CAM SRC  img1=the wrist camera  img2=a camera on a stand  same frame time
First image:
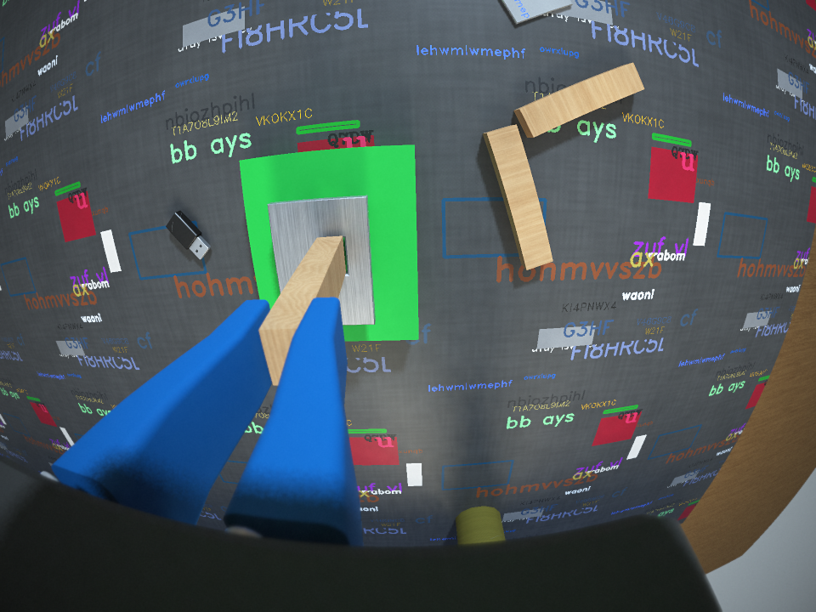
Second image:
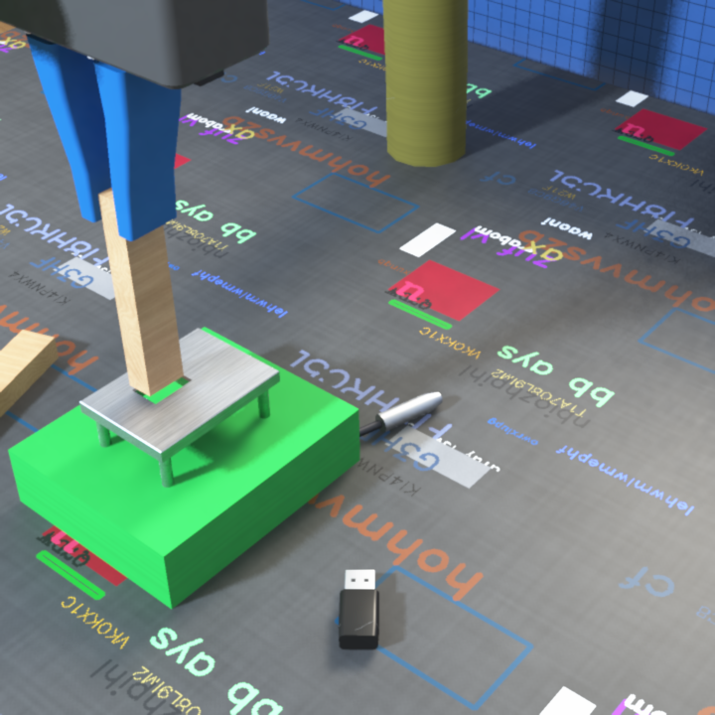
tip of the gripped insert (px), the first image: (331, 255)
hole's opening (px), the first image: (333, 257)
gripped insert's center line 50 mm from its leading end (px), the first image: (312, 298)
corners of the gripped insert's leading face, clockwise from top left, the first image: (317, 237), (342, 235), (346, 272), (321, 273)
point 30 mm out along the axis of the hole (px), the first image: (320, 278)
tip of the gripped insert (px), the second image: (157, 380)
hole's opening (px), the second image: (162, 385)
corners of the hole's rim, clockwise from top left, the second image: (134, 390), (168, 368), (189, 380), (155, 402)
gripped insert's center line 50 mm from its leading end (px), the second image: (141, 278)
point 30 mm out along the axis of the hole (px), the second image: (154, 327)
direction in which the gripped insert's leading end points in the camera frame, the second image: [0.03, 0.82, 0.57]
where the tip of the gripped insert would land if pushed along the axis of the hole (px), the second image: (158, 387)
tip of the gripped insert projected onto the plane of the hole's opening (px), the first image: (333, 252)

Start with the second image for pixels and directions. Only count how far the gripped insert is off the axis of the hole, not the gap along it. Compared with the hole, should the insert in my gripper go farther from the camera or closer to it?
It should go farther from the camera.

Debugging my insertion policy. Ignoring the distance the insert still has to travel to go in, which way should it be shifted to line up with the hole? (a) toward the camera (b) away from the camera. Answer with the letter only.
b

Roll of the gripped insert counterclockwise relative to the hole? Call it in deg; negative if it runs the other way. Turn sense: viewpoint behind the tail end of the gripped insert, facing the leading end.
0

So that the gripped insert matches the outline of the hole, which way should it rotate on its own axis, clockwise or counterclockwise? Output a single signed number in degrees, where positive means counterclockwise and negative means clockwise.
0

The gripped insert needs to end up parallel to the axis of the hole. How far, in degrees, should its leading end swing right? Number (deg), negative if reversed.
0

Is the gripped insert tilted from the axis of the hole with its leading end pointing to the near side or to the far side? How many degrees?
near side, 3°

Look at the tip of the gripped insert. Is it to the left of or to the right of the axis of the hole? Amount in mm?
left, 2 mm

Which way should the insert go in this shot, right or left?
It should go right.
